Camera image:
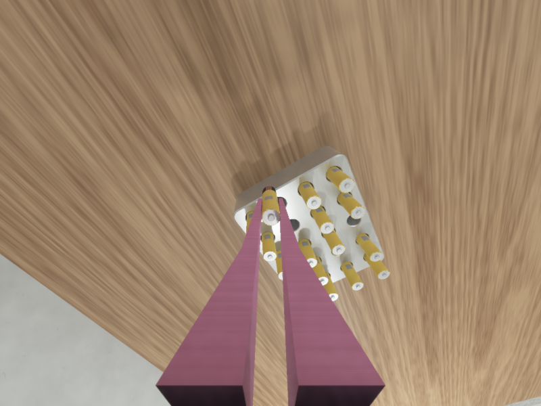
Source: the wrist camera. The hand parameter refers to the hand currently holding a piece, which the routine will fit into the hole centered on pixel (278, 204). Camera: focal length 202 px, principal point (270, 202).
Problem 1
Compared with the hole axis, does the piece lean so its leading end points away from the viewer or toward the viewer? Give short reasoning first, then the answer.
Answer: If it were straight, the piece would be seen about 24° from end-on
It's seen about 18° from end-on
Its tail end leans 24 - 18 = 6° toward the viewer, so its leading end points away from the viewer
=> Away
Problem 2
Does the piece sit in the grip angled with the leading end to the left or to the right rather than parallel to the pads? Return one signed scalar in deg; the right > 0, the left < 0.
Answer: -2
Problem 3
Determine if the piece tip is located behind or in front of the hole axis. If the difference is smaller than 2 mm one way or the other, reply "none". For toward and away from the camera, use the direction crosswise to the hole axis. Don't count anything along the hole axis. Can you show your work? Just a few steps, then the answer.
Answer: Leading end at (269, 192), hole at (278, 204)
Gap along the axis ≈ 2.5 mm
Pushed straight in, it lands at (269, 191)
Its miss has a component of 14.7 px toward the viewer
Scale that way ≈ 1.16 px/mm
Offset = 14.7 / 1.16 = 12.7 mm
=> In front
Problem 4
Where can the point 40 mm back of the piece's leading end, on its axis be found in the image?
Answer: (270, 214)
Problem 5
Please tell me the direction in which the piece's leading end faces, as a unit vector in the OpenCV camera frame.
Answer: [-0.03, -0.36, 0.93]
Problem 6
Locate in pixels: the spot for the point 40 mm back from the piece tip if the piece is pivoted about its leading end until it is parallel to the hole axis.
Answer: (274, 220)
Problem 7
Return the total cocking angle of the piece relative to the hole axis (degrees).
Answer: 6°
